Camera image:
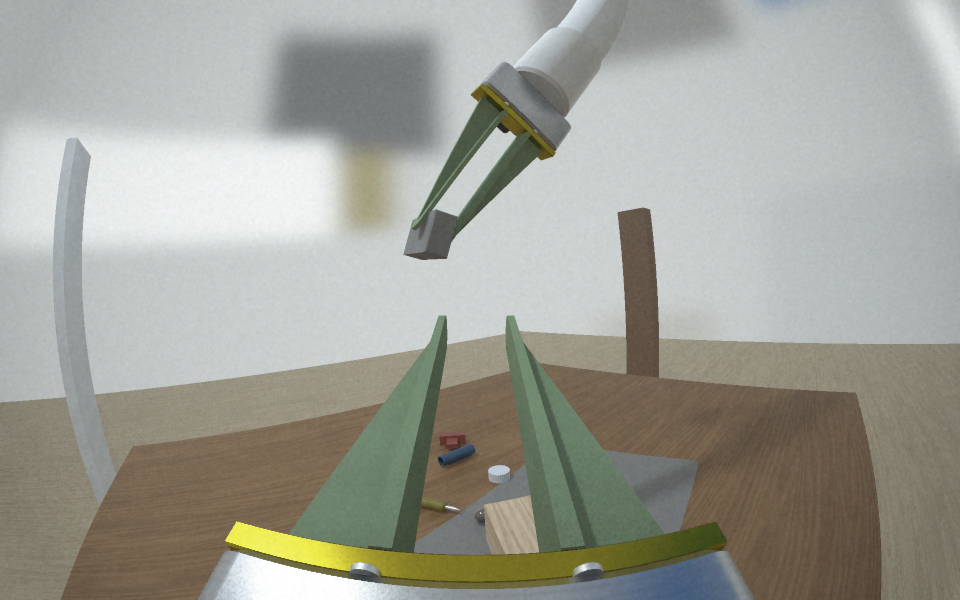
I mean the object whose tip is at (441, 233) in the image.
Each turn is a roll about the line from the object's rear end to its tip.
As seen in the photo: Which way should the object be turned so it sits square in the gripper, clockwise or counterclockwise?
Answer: clockwise

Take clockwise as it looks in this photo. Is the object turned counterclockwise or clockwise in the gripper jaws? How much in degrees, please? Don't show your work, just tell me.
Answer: counterclockwise, 19.8°

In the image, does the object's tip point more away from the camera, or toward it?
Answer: toward
